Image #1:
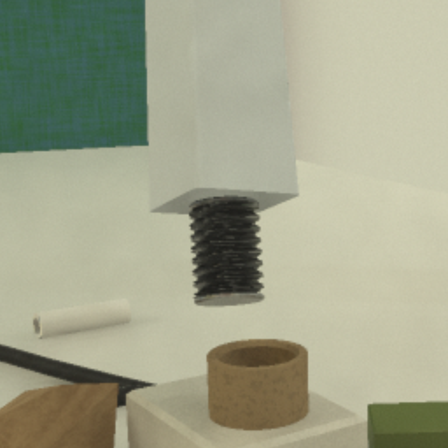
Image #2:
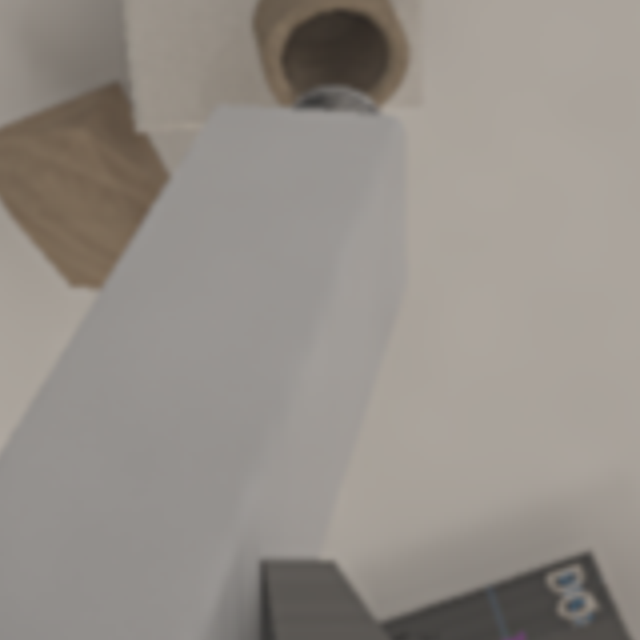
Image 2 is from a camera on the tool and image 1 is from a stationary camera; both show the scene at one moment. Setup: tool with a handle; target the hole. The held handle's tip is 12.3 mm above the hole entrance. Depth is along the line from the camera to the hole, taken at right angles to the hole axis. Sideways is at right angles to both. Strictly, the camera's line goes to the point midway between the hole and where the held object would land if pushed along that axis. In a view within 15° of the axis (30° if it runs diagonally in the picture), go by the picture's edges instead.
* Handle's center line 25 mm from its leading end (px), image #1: [223, 190]
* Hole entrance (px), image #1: [257, 353]
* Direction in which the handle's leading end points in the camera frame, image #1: [0.08, 0.98, -0.15]

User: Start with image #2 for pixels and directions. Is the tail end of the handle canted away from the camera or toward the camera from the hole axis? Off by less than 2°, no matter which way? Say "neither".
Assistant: Toward

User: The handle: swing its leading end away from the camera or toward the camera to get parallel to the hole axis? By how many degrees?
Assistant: 13.6° toward
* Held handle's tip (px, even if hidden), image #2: [338, 134]
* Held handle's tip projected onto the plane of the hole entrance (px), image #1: [231, 355]

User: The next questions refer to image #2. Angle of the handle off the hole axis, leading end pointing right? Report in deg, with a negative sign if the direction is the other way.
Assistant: +16.5

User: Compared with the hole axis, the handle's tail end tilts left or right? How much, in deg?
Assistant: 16.5° left
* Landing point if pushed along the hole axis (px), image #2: [324, 93]

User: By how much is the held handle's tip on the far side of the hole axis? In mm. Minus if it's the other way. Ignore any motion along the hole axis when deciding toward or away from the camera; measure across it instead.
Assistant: +4.8

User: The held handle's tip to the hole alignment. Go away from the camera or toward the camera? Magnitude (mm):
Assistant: 4.8 mm toward
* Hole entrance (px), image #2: [336, 60]
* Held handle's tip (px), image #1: [229, 302]
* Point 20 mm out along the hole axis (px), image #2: [360, 128]
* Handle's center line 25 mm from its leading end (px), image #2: [303, 209]
